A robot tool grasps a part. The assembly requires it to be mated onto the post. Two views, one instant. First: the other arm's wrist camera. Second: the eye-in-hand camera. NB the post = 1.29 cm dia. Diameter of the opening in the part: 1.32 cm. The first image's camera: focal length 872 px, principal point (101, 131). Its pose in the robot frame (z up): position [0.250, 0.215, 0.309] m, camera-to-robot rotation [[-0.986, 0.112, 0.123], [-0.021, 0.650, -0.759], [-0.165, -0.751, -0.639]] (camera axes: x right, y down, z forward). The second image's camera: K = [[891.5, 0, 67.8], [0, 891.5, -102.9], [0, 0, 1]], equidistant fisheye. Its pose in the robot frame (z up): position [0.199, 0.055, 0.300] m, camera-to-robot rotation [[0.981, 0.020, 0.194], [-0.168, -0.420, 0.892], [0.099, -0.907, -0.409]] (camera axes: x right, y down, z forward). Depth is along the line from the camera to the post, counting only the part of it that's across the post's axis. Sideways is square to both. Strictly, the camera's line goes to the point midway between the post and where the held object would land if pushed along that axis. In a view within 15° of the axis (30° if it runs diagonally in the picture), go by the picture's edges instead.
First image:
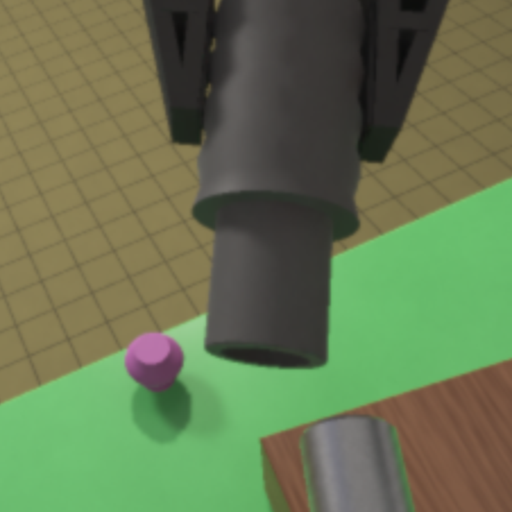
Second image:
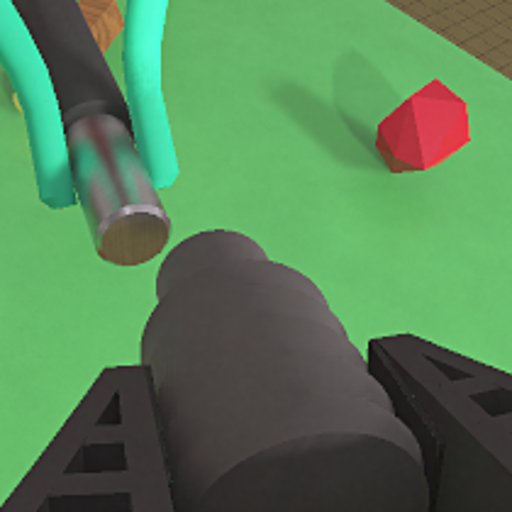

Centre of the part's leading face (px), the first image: (264, 357)
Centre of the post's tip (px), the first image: (346, 430)
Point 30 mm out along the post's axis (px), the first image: (310, 245)
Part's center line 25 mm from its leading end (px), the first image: (275, 197)
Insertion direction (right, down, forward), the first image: [0.00, 0.76, -0.66]
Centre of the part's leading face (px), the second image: (214, 282)
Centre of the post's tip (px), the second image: (134, 239)
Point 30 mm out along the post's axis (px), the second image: (189, 370)
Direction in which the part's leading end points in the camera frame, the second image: [0.00, 0.00, 1.00]
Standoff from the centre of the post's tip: 12 mm
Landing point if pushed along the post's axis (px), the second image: (191, 236)
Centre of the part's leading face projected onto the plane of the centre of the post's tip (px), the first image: (275, 436)
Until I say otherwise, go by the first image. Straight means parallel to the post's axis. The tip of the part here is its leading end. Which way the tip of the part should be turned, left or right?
It should be turned to the right.
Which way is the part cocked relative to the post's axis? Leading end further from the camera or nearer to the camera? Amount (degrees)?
15° further
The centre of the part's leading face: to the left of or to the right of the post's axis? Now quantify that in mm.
10 mm left
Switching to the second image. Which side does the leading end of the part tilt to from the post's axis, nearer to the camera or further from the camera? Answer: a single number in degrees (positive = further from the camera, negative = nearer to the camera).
19
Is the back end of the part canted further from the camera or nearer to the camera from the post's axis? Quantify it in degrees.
19° nearer
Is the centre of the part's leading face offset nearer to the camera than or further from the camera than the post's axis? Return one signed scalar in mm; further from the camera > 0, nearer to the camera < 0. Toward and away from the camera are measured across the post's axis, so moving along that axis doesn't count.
5
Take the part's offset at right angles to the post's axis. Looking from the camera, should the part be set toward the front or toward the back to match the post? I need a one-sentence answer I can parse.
It should be set toward the front.
